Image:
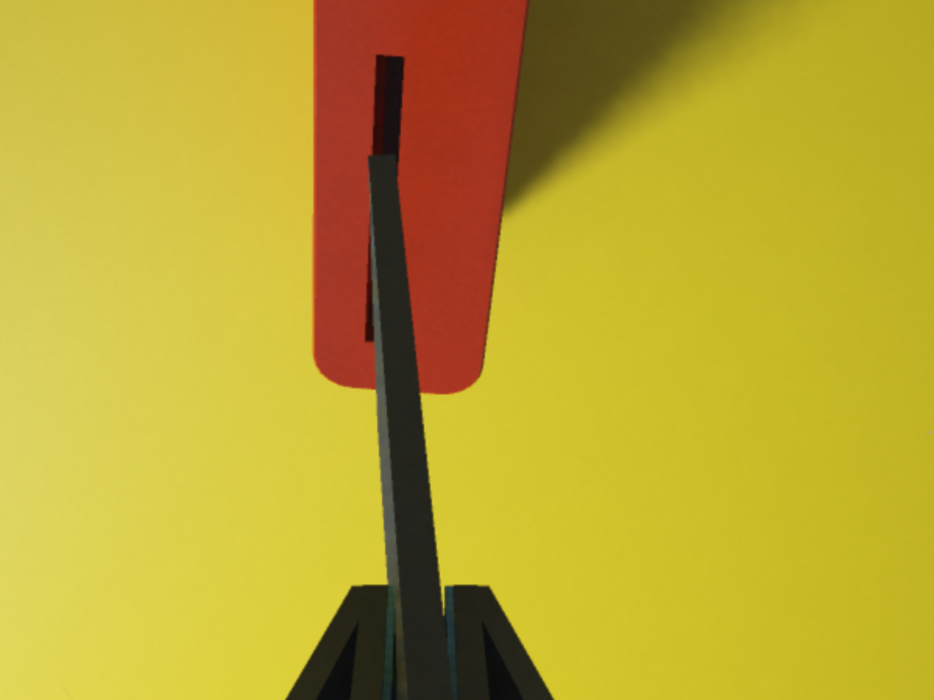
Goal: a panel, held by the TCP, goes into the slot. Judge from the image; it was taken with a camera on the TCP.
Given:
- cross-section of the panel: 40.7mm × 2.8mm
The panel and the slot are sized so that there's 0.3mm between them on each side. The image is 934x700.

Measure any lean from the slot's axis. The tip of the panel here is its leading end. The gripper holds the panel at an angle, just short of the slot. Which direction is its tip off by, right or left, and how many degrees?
Left, 7 degrees

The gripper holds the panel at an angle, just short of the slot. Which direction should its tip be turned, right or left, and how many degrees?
Right, 7 degrees

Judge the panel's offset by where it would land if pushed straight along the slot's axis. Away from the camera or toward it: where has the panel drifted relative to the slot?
Away from it

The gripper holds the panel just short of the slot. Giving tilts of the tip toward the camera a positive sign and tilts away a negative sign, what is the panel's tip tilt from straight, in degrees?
+5°

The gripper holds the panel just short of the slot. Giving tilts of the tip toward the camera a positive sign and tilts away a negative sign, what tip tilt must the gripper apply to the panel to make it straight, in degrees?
-5°

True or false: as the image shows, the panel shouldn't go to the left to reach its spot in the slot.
False

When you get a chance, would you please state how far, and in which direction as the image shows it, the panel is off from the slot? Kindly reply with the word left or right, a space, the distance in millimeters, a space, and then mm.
right 1.6 mm

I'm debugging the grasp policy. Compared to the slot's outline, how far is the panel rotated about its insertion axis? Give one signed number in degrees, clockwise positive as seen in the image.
-3°

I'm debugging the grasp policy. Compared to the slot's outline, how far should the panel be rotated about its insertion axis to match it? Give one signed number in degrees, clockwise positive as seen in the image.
3°

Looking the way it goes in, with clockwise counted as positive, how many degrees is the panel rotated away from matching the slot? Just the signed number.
-3
